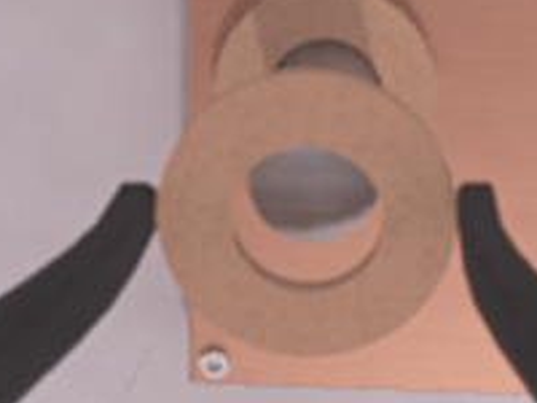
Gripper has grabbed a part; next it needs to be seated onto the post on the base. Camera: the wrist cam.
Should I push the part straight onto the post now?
Yes. It's lined up and straight, so guide it straight on.
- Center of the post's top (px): (313, 181)
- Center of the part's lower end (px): (308, 211)
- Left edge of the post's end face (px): (248, 172)
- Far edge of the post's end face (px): (305, 242)
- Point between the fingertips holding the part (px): (307, 204)
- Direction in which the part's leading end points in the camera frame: [-0.02, -0.32, 0.95]
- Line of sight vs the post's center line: 18°
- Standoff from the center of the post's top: 13 mm
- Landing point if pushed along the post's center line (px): (312, 183)
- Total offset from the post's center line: 0 mm
